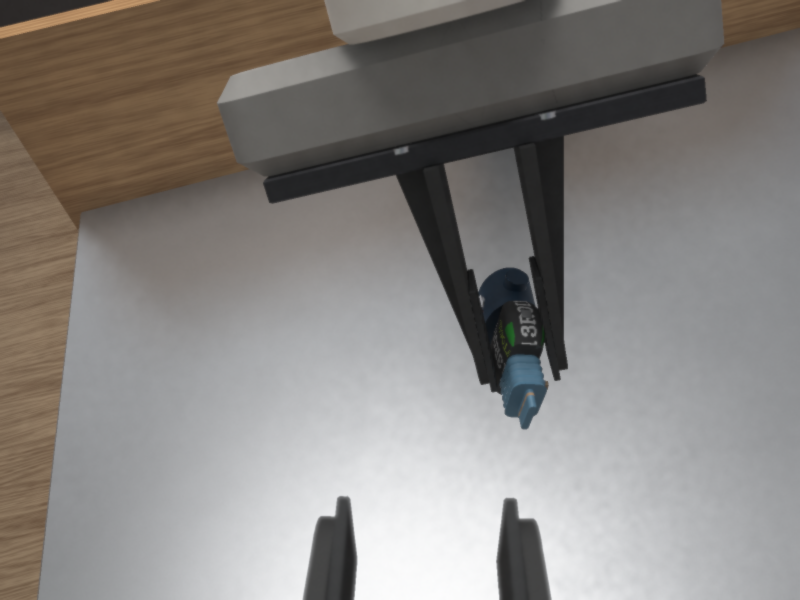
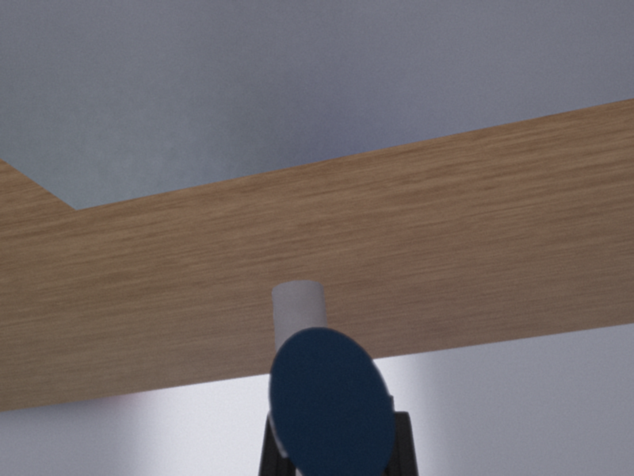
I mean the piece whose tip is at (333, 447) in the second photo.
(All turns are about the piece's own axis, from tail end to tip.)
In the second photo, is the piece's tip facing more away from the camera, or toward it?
Away
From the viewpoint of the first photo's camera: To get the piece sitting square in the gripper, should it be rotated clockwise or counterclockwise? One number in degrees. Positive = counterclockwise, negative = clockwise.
21.3
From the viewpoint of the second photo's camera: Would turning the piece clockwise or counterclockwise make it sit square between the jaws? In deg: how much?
Clockwise, 21.3 degrees
